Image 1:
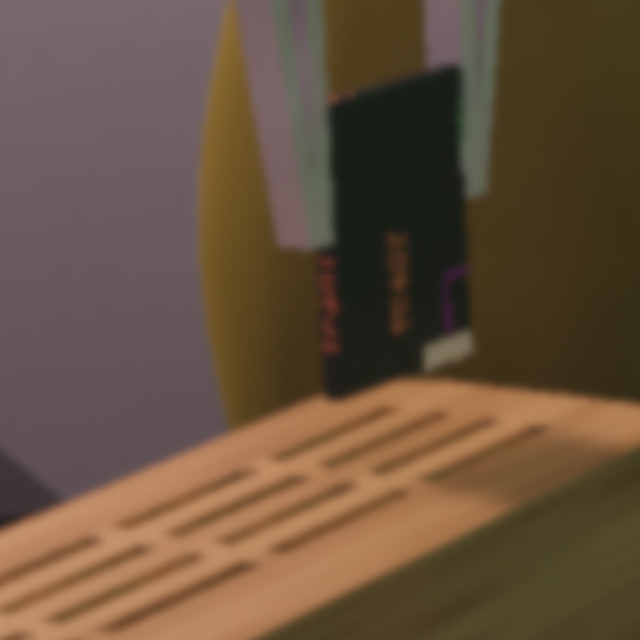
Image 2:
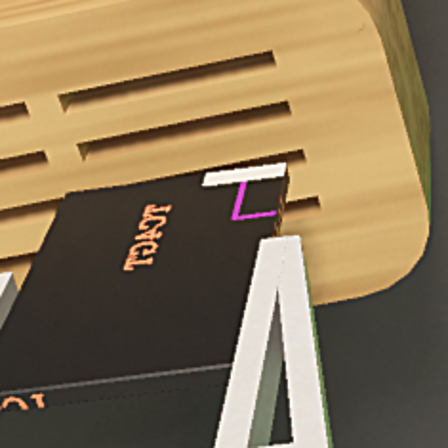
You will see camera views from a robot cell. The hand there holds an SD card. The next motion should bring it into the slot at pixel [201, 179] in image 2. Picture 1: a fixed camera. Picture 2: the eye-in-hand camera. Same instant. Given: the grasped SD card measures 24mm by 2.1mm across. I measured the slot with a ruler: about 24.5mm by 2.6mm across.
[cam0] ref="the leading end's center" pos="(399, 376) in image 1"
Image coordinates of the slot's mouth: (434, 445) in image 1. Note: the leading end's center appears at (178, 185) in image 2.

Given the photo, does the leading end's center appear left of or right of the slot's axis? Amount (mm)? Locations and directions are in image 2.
Left, 2.2 mm
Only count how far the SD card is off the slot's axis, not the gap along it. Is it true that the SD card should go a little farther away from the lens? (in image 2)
Yes
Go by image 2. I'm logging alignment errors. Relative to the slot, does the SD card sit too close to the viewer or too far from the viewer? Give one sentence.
It sits too close to the viewer.
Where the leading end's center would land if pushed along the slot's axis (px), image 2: (189, 149)
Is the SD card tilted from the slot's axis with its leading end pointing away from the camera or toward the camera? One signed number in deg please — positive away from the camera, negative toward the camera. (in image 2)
+0.5
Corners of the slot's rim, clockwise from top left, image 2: (94, 190), (302, 148), (309, 168), (101, 209)
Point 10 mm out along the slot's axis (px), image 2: (186, 231)
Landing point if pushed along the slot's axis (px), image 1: (401, 441)
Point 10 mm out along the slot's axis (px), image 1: (431, 356)
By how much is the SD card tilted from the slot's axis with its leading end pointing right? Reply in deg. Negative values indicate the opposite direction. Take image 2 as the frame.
+0.5
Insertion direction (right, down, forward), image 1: [0.06, 0.95, 0.30]
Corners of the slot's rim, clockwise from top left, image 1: (363, 472), (483, 417), (503, 420), (383, 475)
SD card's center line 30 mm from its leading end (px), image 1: (387, 101)
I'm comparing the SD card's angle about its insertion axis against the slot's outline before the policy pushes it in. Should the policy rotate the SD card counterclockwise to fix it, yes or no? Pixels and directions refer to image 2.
Yes.
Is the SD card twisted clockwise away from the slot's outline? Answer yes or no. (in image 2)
Yes
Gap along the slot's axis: 7.3 mm
